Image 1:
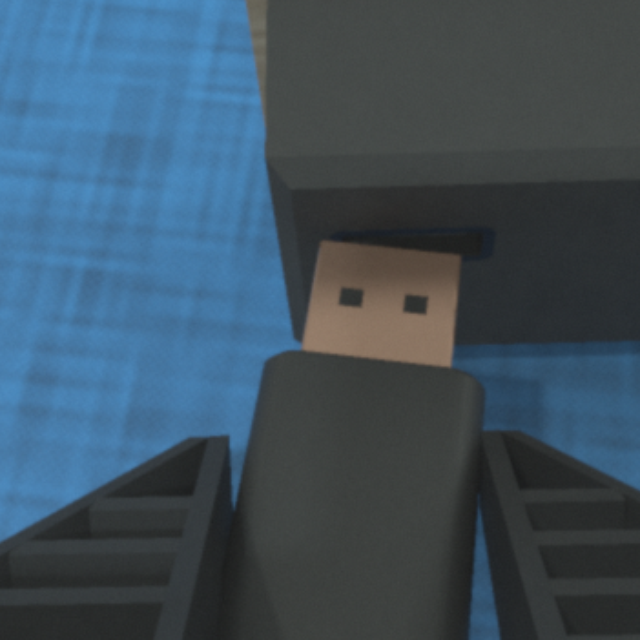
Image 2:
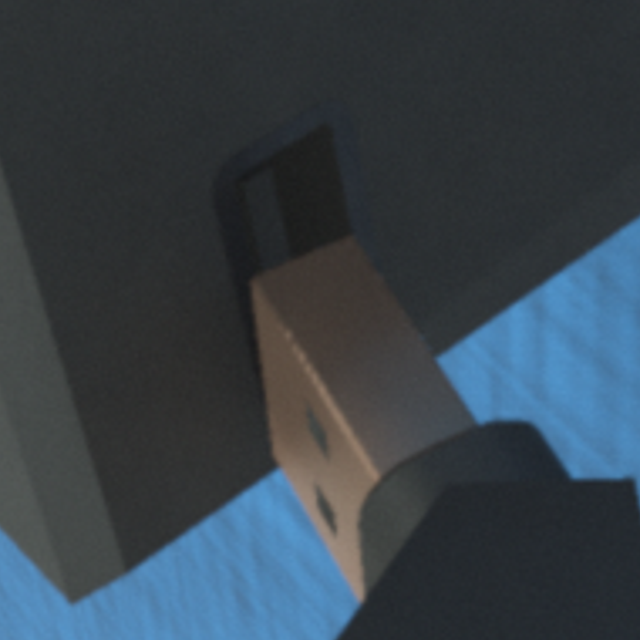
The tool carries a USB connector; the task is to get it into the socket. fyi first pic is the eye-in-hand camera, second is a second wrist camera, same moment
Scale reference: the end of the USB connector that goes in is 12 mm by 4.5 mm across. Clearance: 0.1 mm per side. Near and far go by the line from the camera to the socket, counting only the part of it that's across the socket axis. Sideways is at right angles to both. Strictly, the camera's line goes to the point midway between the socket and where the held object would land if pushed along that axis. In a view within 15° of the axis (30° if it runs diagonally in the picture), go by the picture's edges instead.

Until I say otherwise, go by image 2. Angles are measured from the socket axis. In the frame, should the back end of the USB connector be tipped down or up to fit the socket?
up
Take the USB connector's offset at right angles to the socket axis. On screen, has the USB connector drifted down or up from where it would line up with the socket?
Down
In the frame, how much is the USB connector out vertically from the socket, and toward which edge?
2.5 mm, toward the bottom edge
